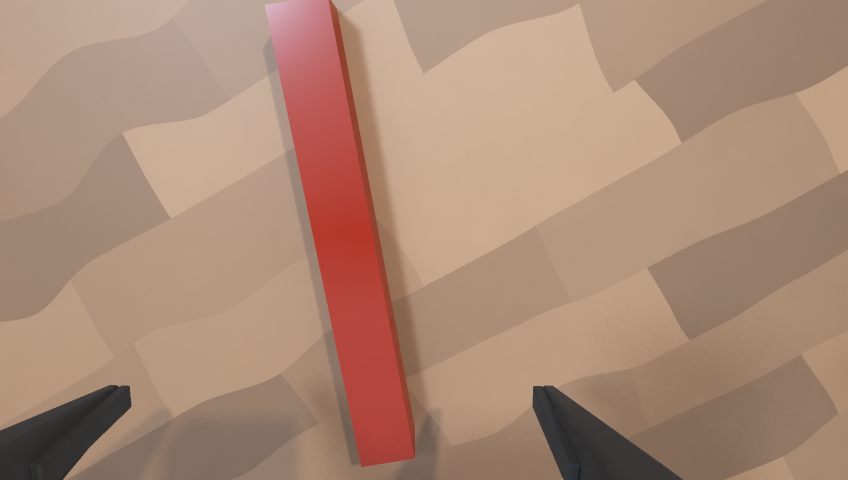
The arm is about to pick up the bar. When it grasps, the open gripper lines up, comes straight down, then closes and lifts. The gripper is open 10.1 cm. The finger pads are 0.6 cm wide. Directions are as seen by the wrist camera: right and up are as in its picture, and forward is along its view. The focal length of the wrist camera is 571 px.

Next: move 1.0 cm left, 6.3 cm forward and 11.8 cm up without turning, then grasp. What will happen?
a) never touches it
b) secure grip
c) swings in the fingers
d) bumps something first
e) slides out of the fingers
b
